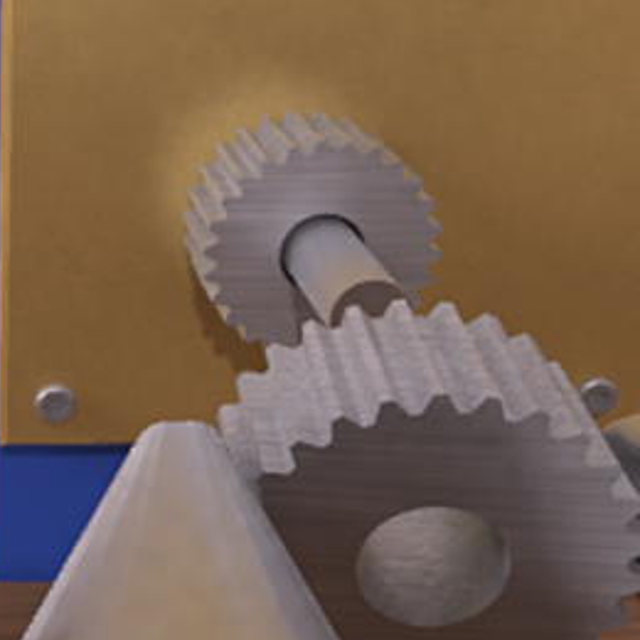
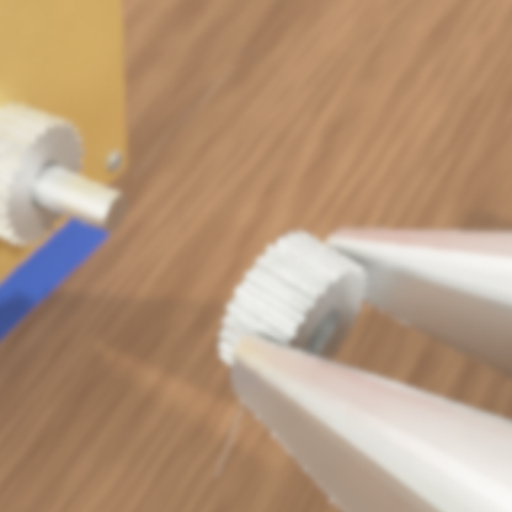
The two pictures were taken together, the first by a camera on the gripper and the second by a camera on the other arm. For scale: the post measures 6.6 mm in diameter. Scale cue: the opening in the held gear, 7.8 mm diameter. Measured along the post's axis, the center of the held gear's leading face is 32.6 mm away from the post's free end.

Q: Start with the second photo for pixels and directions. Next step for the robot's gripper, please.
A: Tilt the held gear's back end 8° toward the top of the picture, pivoting on its leading end. Move the held gear 2.8 mm toward the top of the picture and 10.5 mm to the far side. Then slide it straight on.
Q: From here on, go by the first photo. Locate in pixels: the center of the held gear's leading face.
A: (393, 459)
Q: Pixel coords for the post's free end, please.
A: (370, 317)
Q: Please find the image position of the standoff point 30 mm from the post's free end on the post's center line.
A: (523, 517)
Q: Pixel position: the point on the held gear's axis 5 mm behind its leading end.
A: (412, 510)
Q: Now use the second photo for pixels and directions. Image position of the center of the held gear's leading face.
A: (265, 297)
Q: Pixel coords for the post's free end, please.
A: (115, 213)
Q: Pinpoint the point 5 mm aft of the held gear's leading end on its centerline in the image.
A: (294, 315)
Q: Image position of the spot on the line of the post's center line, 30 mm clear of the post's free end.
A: (281, 283)
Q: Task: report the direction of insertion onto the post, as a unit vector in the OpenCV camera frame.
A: [-0.86, -0.39, 0.33]
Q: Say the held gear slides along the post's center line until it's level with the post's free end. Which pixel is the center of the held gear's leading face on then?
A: (79, 217)
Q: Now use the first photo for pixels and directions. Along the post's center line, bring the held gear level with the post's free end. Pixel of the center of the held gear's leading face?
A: (259, 254)
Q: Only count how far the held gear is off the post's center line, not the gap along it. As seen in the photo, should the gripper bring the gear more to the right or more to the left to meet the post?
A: It should bring it more to the right.
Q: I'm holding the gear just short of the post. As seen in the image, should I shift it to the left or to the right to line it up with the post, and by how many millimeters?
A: To the right, 9.5 mm
